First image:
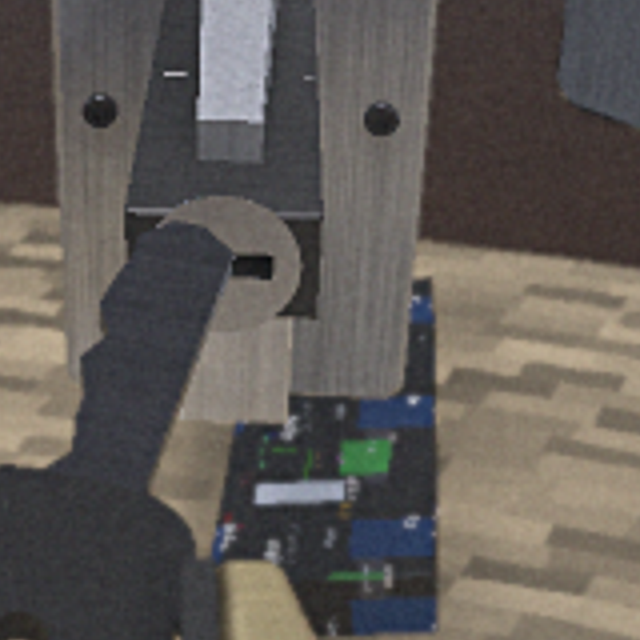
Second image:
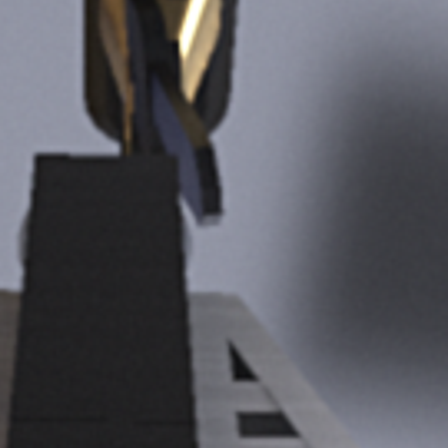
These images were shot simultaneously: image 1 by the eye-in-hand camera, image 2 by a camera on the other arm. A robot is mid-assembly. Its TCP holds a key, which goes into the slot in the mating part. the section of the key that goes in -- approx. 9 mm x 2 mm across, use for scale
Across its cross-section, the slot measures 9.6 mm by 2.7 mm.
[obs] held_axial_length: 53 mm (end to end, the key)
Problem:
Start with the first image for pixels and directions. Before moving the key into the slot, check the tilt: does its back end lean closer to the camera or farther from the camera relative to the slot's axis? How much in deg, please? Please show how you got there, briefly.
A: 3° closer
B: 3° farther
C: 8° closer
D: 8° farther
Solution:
If it were straight, the key would be seen about 28° from end-on
It's seen about 36° from end-on
Its back end leans 36 - 28 = 8° farther from the camera, so its tip points closer to the camera
=> D
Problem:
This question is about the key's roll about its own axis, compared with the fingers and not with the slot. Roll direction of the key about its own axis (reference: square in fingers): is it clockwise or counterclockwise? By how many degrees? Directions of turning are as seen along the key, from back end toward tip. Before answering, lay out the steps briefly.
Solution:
Across its tip, its midline runs from (173, 229) to (204, 236)
Square in the fingers, that would run from (173, 231) to (204, 235)
So it's rolled about 5° clockwise
=> clockwise, 5°
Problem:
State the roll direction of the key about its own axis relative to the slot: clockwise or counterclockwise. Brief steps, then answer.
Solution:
Across its tip, its midline runs from (173, 229) to (204, 236)
Matched to the slot, that would run from (173, 231) to (204, 234)
So it's rolled about 6° clockwise
=> clockwise
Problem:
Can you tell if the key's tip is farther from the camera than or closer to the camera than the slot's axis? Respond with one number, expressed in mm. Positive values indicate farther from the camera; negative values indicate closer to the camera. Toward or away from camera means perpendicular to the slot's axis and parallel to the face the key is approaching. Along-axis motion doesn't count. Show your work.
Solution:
The first image: tip at (188, 233), slot at (222, 265)
The second image: tip at (211, 202), slot at (104, 248)
Let g be the gap along the axis, d the offset away from the first image's camera, and s the offset to the right in the first image
s ≈ -3.3 mm
In the first image it looks -2.6 mm out along the axis: 0.48 g + 0.88 d + 0.02 s = -2.6
In the second image it looks 4.5 mm out along the axis: 0.53 g - 0.06 d + 0.84 s = 4.5
Solving: g = 12.6 mm, d = -9.8 mm
=> -9.8
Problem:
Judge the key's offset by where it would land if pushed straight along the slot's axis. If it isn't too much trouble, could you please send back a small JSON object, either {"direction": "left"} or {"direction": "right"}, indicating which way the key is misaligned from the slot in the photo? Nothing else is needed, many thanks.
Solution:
{"direction": "left"}
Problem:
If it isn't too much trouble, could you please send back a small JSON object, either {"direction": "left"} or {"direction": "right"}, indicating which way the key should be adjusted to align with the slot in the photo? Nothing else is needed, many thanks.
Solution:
{"direction": "right"}
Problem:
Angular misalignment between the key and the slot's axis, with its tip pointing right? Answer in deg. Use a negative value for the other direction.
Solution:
10
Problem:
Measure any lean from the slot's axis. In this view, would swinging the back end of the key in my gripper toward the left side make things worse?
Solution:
Yes
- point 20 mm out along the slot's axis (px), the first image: (214, 376)
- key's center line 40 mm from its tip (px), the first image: (56, 553)
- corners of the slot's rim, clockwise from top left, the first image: (172, 251), (273, 254), (272, 279), (172, 276)
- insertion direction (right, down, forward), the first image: [0.04, -0.70, 0.72]
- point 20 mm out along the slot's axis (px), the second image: (106, 138)
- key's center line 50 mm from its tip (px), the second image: (142, 64)
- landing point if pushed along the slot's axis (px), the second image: (219, 275)
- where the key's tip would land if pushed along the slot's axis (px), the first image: (196, 171)
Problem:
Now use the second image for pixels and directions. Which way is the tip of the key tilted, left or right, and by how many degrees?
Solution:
Right, 7 degrees
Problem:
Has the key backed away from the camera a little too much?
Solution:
Yes
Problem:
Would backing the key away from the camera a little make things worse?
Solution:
Yes
